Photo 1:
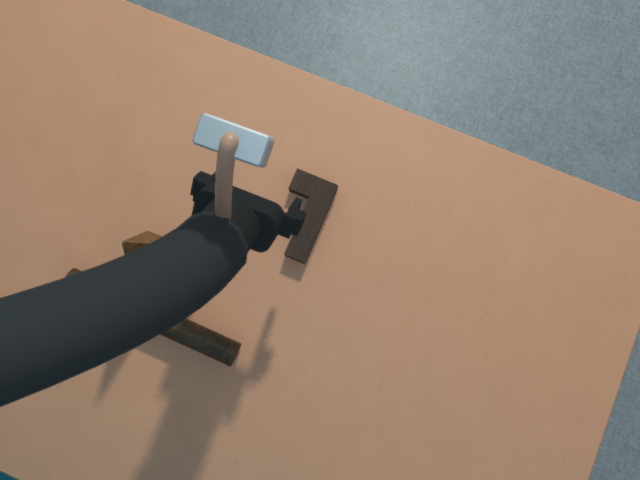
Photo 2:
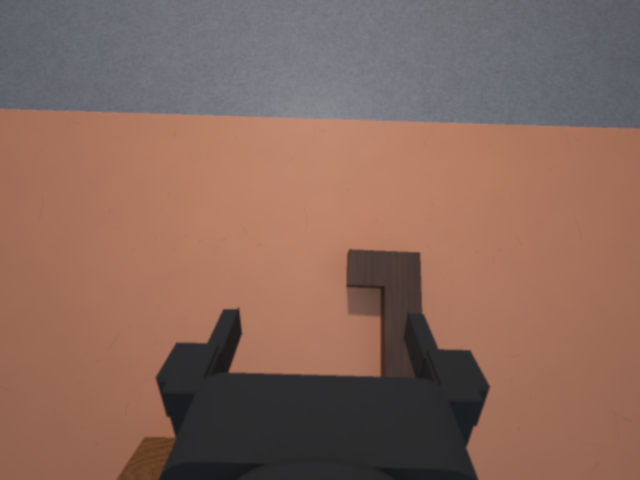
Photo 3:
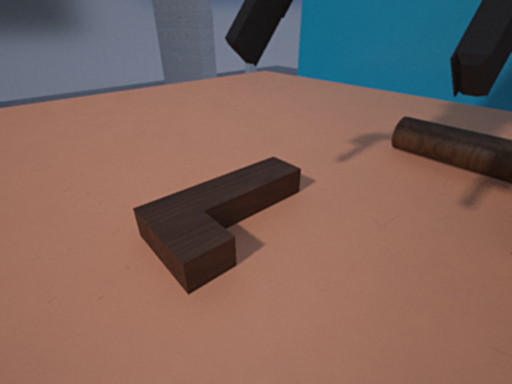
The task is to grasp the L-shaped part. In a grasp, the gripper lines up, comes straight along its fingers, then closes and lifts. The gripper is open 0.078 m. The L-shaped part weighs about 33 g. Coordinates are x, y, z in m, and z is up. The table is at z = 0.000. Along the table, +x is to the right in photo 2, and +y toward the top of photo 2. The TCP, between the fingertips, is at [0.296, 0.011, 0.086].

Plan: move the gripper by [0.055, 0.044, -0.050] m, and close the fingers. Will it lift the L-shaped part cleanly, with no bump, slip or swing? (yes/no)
no

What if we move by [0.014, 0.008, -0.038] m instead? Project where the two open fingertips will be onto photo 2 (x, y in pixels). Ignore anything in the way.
[281, 306] and [412, 310]

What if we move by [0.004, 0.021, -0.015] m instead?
[257, 279] and [403, 283]

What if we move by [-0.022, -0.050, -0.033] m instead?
[210, 417] and [355, 421]

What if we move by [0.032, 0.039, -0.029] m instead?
[311, 253] and [443, 255]
